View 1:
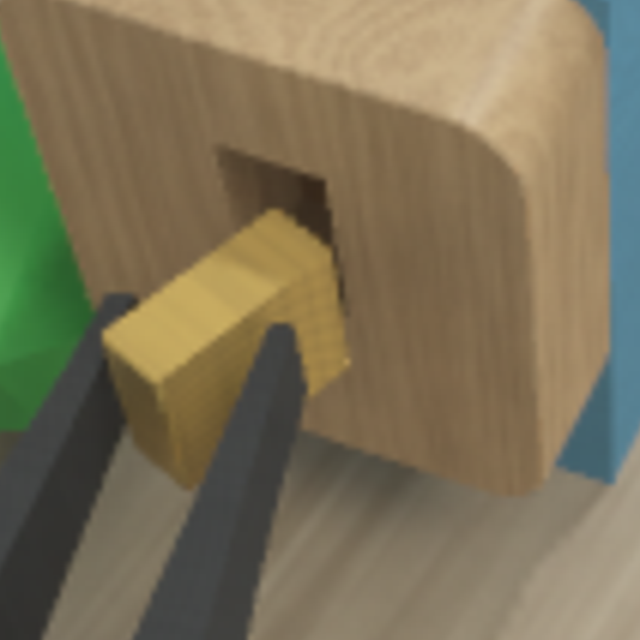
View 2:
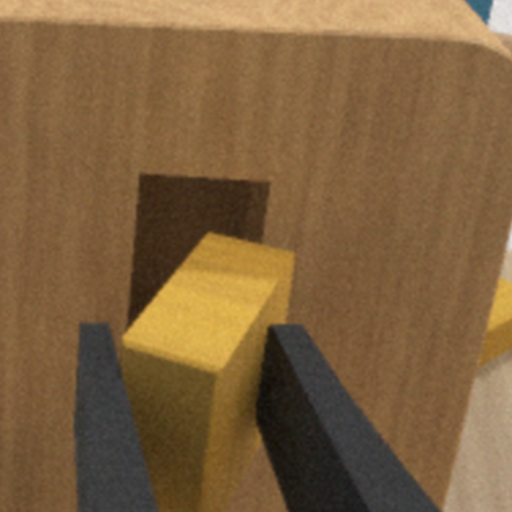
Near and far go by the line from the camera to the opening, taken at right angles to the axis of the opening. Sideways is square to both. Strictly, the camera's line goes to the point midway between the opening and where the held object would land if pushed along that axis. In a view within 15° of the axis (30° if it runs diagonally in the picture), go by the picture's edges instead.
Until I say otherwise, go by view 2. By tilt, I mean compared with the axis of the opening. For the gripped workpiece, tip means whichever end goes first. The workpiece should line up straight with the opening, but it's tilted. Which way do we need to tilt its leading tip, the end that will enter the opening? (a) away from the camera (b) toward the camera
b

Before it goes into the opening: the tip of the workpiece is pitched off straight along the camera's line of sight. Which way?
Away from the lens

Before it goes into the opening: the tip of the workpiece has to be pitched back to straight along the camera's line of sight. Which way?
Toward the lens

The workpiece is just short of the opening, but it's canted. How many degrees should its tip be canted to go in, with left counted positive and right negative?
+20°

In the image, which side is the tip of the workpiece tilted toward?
Right

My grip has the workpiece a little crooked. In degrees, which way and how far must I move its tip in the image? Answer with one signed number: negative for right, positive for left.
20°

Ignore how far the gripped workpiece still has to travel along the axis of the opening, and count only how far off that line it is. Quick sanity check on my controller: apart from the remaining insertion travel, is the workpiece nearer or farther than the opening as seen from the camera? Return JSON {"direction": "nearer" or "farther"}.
{"direction": "farther"}

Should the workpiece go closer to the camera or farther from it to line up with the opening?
Closer

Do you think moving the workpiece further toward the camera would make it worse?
No

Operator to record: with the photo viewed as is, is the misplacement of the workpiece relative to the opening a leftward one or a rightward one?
Rightward

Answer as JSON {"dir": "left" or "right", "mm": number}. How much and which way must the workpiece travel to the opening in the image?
{"dir": "left", "mm": 4.9}
